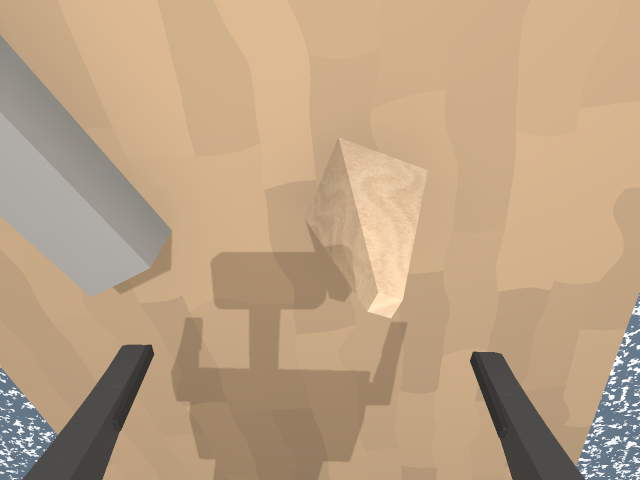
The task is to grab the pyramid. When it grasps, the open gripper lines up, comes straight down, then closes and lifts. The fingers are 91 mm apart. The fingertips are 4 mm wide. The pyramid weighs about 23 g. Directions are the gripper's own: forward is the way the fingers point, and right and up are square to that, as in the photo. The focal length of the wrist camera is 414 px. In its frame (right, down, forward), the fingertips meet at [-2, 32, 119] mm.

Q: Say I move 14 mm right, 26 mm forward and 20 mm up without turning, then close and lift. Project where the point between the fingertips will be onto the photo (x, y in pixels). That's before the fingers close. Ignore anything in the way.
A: [360, 245]

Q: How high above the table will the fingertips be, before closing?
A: 44 mm

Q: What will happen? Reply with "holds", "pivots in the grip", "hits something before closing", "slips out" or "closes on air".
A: holds

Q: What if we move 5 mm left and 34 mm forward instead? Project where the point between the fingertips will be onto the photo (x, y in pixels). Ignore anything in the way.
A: [299, 277]

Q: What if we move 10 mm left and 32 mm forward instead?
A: [286, 280]

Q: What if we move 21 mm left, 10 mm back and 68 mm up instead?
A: [200, 128]
